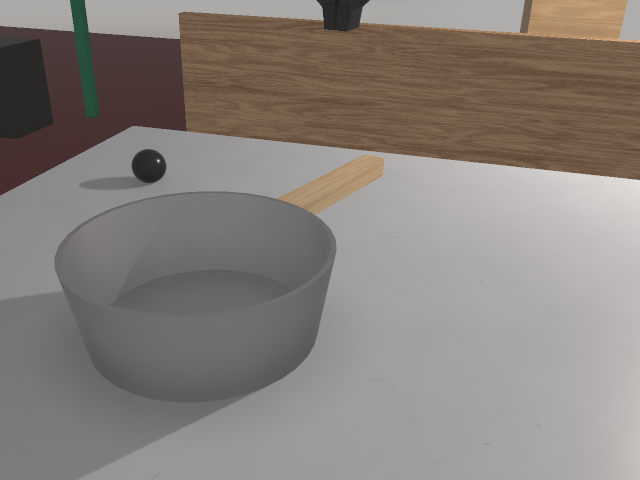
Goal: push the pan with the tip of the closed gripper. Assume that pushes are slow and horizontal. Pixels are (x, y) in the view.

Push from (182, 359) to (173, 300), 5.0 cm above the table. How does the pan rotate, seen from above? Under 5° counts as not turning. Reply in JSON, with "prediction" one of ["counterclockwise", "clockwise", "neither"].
{"prediction": "clockwise"}
